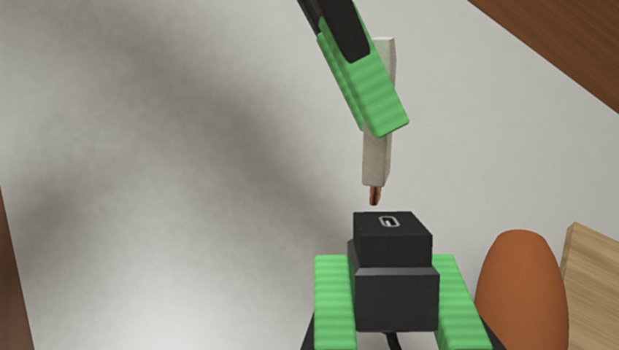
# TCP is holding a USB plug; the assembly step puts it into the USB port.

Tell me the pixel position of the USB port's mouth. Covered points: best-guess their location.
(388, 221)
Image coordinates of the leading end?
(375, 200)
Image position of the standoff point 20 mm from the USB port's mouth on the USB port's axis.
(390, 142)
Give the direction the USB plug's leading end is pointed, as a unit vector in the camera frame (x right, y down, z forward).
[0.02, 0.93, 0.37]
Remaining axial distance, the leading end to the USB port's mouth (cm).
0.09 cm
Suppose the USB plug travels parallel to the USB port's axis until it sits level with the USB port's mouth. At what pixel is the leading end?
(375, 203)
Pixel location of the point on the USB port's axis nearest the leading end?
(388, 217)
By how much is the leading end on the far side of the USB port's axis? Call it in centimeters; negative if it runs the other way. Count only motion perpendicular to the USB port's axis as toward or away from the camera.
+2.00
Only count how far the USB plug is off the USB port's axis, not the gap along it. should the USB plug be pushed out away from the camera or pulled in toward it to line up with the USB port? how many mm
pulled in toward the camera, 20.0 mm
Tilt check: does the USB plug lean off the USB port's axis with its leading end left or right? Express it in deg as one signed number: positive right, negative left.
-2
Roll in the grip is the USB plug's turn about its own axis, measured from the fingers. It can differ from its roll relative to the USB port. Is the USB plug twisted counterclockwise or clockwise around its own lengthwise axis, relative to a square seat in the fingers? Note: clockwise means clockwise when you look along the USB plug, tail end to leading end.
clockwise
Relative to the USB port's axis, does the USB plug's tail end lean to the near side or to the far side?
near side
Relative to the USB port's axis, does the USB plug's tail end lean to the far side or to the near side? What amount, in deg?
12° to the near side
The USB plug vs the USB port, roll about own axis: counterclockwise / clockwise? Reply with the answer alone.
clockwise
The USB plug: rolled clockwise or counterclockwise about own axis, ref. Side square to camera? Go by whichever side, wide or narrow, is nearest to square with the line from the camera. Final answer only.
clockwise
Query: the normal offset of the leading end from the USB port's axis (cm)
2.04
